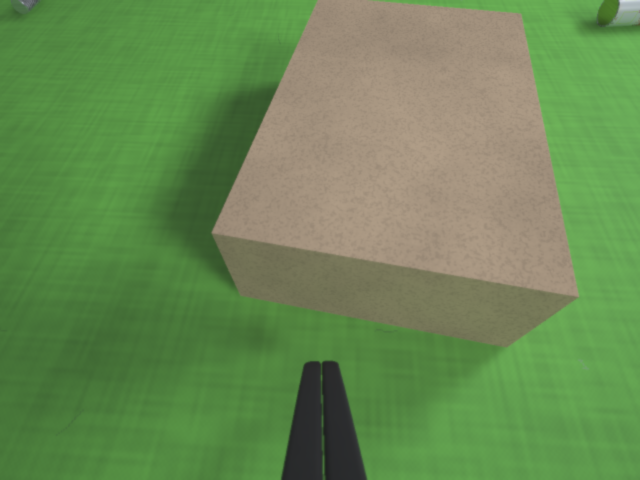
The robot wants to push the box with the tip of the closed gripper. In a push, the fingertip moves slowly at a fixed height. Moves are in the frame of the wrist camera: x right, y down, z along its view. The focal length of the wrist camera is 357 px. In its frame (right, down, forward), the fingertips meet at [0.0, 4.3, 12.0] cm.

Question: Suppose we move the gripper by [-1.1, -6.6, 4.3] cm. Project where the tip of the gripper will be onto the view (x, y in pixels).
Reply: [297, 189]

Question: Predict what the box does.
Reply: It slides, and turns clockwise by about 15° (seen from above).

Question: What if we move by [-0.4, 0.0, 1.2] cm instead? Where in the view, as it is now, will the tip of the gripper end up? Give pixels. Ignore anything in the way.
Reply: [309, 355]

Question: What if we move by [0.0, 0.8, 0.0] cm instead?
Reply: [321, 391]

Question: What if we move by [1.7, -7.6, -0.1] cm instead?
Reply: [371, 140]

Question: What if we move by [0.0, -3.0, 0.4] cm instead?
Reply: [321, 276]

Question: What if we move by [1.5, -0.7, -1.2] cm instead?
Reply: [369, 357]

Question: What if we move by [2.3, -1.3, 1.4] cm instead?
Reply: [383, 318]

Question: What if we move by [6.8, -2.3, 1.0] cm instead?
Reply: [507, 295]
